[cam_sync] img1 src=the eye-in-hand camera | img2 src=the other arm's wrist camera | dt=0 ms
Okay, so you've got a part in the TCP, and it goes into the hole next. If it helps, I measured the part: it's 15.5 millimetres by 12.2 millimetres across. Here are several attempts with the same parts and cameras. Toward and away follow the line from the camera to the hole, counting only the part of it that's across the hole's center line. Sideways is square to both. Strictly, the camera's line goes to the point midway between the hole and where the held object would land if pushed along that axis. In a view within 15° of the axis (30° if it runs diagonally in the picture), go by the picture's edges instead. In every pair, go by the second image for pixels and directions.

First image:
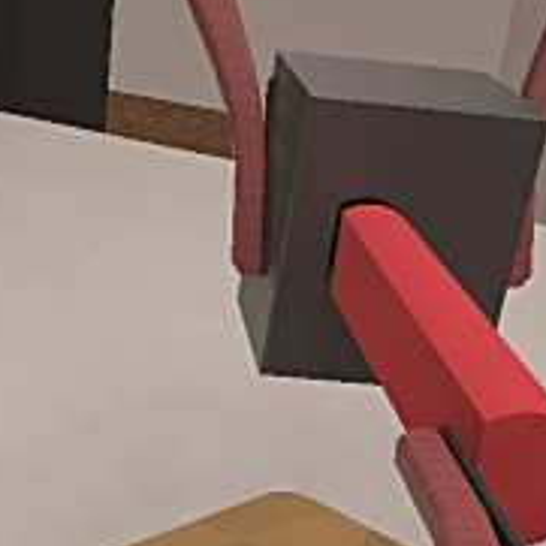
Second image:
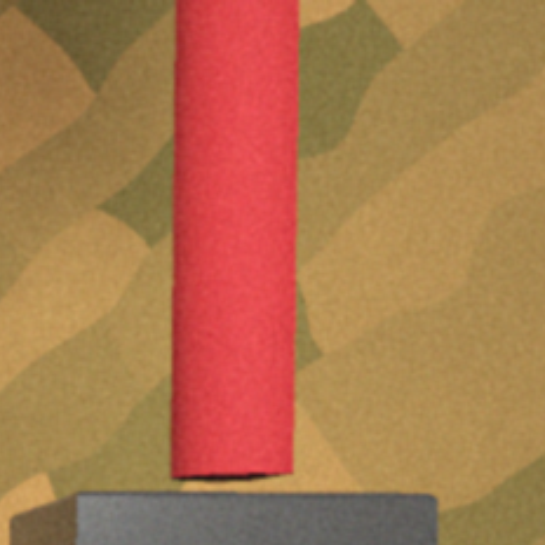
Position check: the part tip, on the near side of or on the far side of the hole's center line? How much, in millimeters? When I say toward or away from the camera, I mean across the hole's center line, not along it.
0 mm

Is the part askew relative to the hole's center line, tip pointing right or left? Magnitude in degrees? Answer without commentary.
0°

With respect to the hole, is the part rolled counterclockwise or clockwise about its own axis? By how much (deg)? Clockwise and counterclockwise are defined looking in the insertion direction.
Counterclockwise, 2°
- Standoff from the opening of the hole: 4 mm

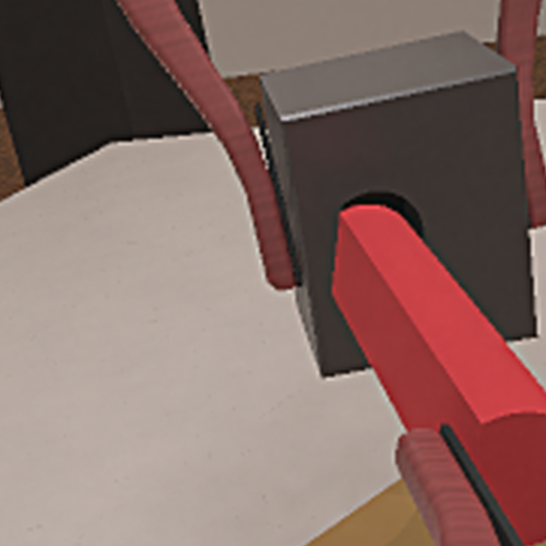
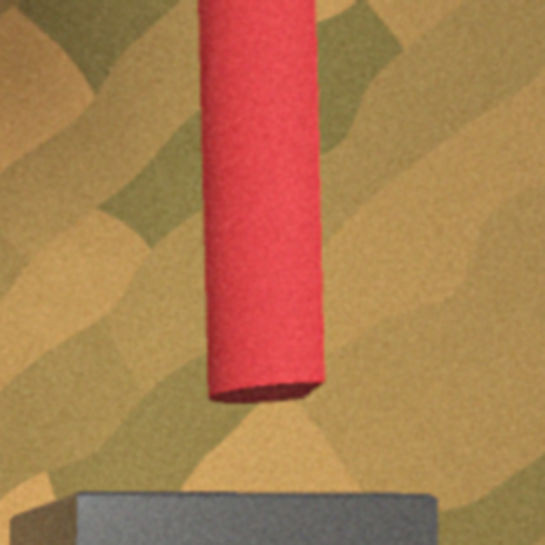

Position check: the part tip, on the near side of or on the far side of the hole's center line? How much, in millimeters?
Near side, 1 mm

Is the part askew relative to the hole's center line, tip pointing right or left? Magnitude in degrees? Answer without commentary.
Right, 2°

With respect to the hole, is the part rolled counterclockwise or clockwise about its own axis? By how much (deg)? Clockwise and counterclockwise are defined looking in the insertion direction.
Clockwise, 14°
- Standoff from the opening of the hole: 14 mm

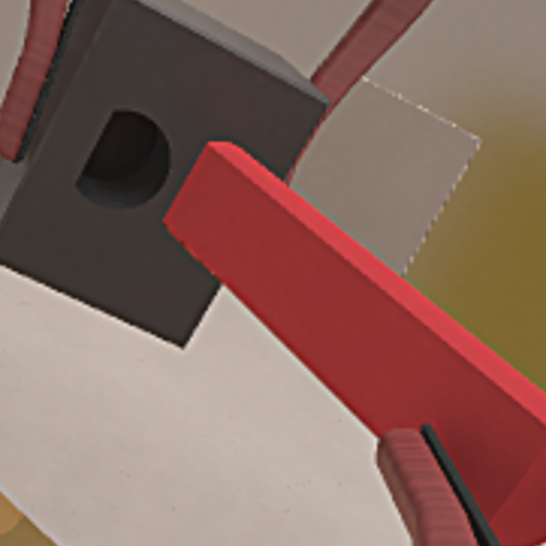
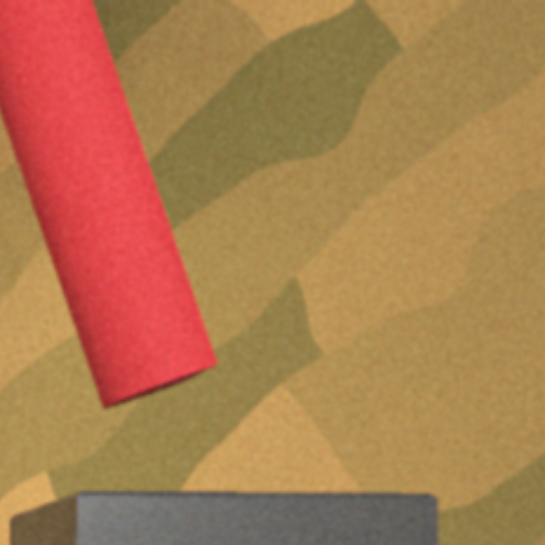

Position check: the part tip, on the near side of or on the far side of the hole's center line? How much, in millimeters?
Near side, 8 mm

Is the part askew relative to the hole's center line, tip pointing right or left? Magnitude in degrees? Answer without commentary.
Right, 18°

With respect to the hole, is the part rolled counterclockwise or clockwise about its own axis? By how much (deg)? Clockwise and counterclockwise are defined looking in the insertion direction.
Clockwise, 1°
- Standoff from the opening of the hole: 14 mm
